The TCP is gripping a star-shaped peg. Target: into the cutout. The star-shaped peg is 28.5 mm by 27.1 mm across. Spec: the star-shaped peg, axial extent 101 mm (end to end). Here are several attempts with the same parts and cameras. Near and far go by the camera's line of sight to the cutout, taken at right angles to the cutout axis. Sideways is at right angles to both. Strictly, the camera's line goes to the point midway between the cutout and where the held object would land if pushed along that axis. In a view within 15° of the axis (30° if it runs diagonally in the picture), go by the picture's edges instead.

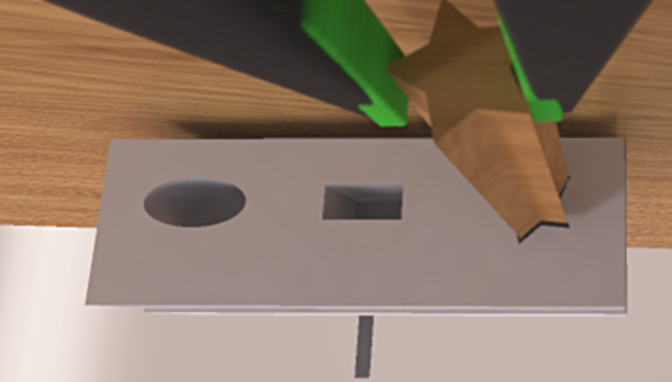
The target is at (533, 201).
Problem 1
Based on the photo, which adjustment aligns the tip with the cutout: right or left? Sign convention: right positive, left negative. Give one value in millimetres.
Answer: -0.4
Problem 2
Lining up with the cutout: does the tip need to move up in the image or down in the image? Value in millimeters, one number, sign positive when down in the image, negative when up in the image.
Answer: +0.6
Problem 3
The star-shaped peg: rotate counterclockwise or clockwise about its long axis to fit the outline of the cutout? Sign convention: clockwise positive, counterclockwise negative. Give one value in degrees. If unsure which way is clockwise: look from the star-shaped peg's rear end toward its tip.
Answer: 0

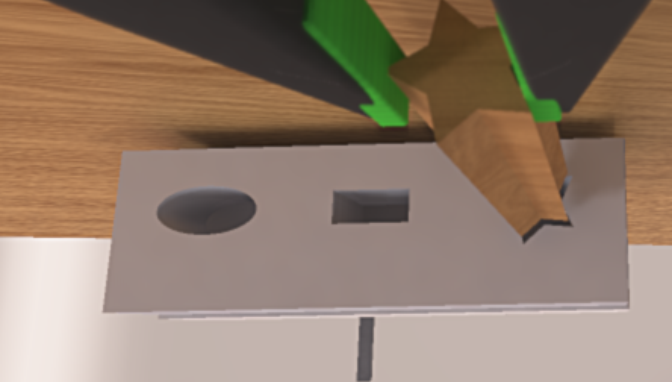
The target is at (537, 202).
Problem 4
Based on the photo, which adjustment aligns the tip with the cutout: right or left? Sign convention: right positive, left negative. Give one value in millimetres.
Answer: 0.0
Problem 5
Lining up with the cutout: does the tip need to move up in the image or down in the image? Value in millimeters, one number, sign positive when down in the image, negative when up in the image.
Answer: 0.0
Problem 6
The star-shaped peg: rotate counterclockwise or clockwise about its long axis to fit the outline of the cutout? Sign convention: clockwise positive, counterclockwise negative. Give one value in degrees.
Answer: 0

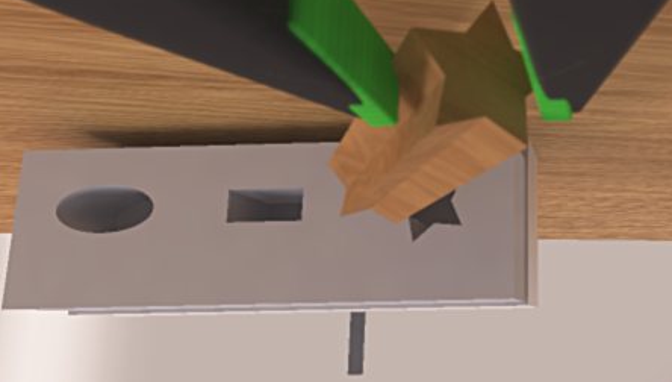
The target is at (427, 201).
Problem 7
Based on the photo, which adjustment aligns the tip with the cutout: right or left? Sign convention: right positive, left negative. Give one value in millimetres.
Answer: +10.3
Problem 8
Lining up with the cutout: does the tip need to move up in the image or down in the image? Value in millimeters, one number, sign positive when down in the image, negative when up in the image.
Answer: -0.1
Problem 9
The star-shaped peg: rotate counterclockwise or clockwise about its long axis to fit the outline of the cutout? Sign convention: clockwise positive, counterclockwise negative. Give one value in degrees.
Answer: -21

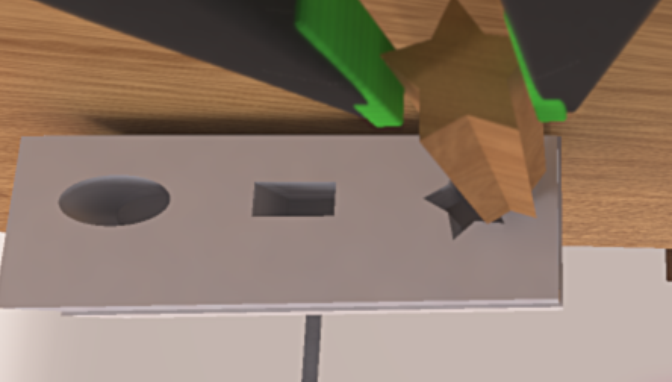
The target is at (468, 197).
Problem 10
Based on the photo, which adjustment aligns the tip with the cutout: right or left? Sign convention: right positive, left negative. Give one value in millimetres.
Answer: -14.3
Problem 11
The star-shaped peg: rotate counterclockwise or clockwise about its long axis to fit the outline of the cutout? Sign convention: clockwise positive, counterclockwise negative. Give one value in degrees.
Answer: -11

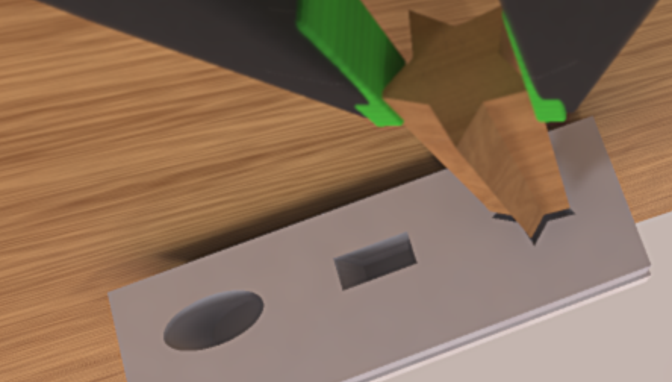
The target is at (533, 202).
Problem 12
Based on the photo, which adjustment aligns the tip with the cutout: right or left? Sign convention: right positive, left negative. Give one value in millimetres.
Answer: 0.0
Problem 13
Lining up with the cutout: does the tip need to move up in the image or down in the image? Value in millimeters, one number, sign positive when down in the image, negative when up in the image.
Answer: -0.1
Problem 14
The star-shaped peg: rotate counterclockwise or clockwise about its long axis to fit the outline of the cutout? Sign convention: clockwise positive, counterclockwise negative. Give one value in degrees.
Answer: 0

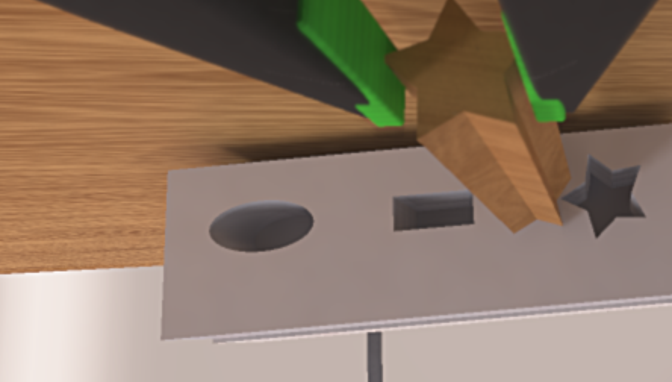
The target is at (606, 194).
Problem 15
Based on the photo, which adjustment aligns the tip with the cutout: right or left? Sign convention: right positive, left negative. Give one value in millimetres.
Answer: +25.9
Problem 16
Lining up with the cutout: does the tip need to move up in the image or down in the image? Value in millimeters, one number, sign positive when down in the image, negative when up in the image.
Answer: -0.8
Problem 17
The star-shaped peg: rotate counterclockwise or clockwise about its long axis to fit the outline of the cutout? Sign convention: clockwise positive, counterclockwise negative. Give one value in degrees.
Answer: -14

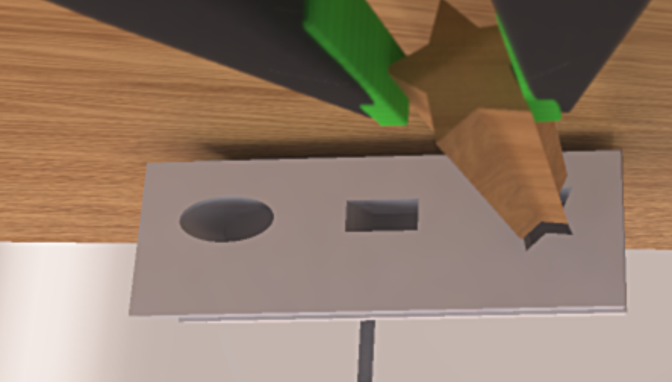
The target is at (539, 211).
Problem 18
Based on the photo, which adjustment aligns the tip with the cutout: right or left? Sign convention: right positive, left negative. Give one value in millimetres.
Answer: -0.6
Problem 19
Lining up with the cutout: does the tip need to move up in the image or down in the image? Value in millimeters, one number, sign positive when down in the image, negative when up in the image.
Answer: -0.3
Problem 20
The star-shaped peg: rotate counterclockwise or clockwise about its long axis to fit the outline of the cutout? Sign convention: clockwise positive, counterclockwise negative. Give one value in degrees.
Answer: 0

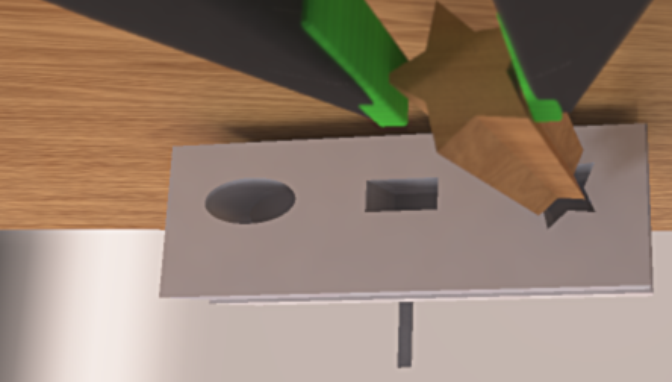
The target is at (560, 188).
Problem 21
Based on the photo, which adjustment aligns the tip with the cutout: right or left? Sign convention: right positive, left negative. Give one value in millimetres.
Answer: +1.7
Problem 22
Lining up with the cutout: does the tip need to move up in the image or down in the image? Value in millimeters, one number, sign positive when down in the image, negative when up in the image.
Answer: +1.7
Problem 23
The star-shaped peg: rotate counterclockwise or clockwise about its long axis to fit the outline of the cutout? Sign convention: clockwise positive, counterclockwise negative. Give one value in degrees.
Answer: 0
